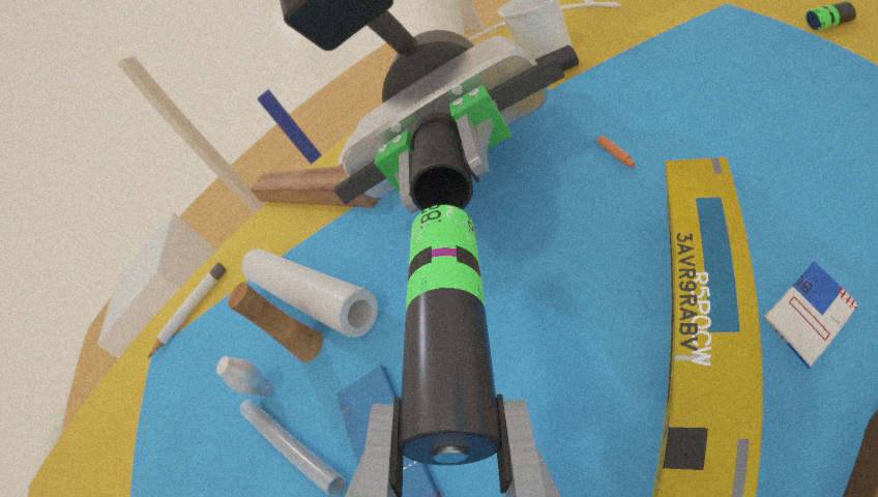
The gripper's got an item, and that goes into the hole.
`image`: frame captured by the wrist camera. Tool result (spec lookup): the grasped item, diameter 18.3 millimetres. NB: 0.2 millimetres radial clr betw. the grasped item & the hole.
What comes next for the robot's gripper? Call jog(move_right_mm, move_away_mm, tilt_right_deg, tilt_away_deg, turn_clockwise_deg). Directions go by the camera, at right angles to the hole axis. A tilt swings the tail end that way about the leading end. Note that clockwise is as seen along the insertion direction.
jog(0.0, -0.2, 0, 0, 0)
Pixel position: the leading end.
(442, 230)
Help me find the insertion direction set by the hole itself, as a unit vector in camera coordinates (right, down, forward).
[-0.01, -0.64, 0.77]
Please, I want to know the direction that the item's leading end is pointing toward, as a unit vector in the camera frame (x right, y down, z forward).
[-0.01, -0.63, 0.77]
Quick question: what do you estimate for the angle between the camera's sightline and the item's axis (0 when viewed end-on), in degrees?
37°
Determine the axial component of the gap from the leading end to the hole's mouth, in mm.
21.9 mm
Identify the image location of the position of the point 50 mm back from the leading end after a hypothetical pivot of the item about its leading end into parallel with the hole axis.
(447, 382)
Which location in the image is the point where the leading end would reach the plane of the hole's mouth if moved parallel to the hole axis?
(441, 191)
